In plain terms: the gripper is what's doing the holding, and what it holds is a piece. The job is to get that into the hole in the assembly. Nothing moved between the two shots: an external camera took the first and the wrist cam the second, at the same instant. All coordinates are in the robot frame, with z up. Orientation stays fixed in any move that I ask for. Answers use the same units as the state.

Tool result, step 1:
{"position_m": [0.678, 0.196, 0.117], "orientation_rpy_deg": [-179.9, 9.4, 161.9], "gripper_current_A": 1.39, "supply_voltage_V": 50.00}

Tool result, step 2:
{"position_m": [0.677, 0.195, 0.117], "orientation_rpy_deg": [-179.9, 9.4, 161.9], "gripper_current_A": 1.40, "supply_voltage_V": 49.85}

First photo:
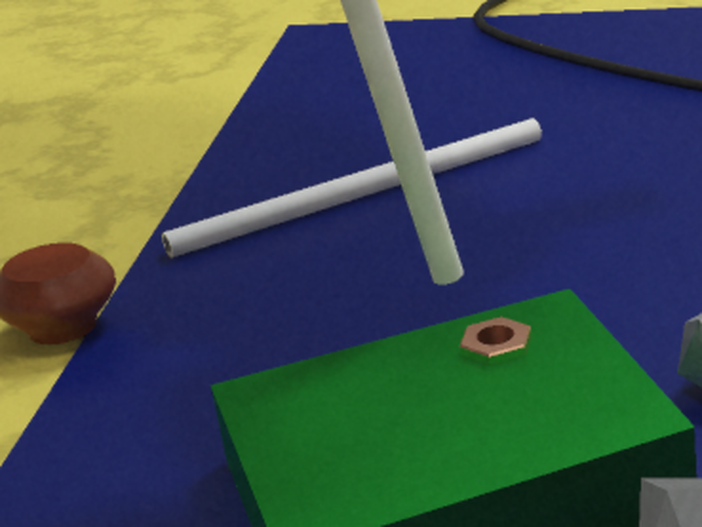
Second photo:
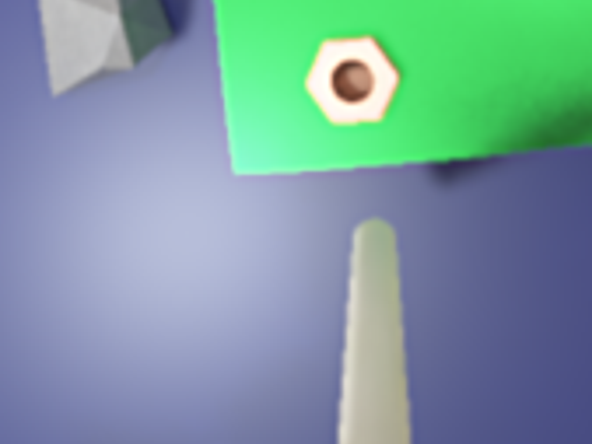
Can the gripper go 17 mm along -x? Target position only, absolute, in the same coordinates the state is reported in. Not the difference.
[0.660, 0.195, 0.117]
